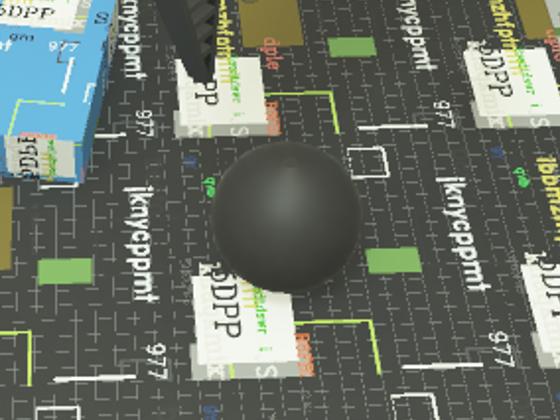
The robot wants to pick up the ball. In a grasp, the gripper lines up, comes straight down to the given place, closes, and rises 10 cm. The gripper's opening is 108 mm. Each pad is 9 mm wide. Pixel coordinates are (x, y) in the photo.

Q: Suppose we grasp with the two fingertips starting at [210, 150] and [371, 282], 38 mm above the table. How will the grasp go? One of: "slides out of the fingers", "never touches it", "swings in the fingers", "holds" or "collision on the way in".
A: holds
